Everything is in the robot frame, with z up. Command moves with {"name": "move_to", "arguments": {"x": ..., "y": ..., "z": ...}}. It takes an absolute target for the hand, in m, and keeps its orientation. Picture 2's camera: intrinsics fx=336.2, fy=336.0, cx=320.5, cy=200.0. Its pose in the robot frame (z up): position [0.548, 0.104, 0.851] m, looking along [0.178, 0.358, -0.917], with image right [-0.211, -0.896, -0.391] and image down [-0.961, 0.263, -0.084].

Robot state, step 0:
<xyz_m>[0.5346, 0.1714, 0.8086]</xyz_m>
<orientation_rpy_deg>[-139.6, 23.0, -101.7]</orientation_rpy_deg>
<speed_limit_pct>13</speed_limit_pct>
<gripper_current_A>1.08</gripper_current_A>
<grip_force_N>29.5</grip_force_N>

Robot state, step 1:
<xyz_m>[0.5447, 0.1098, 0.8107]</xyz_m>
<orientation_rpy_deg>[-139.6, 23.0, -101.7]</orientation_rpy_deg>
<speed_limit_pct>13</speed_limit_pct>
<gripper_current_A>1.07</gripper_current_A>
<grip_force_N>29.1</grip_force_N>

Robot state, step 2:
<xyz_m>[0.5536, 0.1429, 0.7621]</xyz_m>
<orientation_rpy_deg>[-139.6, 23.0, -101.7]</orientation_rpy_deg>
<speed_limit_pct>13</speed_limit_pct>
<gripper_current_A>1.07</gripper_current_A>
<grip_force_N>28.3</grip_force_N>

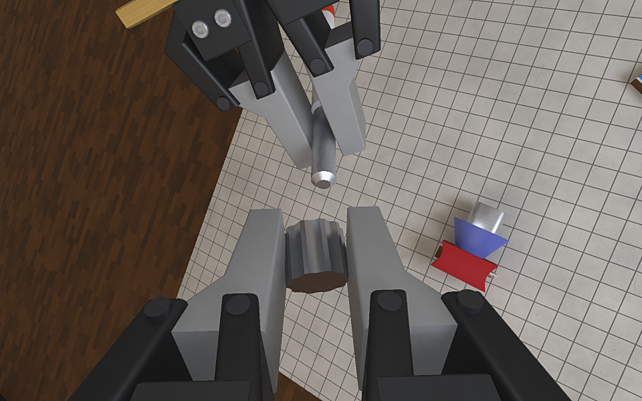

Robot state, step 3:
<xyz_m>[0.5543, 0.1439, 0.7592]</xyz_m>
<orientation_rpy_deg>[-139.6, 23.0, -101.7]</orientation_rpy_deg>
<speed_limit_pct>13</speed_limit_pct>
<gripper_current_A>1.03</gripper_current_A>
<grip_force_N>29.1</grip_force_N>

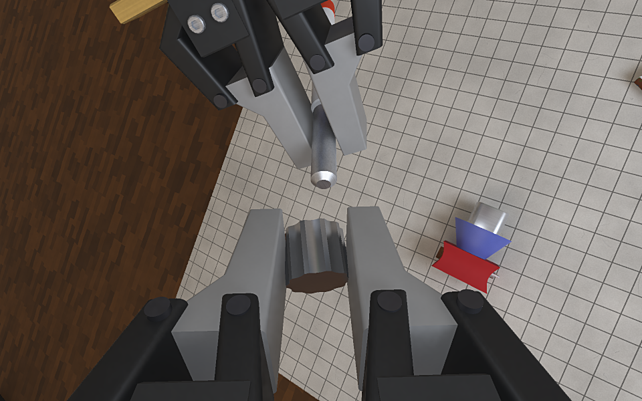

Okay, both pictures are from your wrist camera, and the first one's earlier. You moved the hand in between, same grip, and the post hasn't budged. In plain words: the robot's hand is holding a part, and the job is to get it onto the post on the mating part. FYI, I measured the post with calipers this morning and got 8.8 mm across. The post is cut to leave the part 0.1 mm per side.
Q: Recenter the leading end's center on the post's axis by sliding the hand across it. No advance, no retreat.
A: {"name": "move_to", "arguments": {"x": 0.5553, "y": 0.1393, "z": 0.7610}}

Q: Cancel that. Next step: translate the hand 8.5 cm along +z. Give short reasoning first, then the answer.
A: Now at [0.5543, 0.1439, 0.7592]
Move by [0.0000, 0.0000, 0.0850]
x: 0.5543 + 0.0000 = 0.5543
y: 0.1439 + 0.0000 = 0.1439
z: 0.7592 + 0.0850 = 0.8442
Answer: {"name": "move_to", "arguments": {"x": 0.5543, "y": 0.1439, "z": 0.8442}}
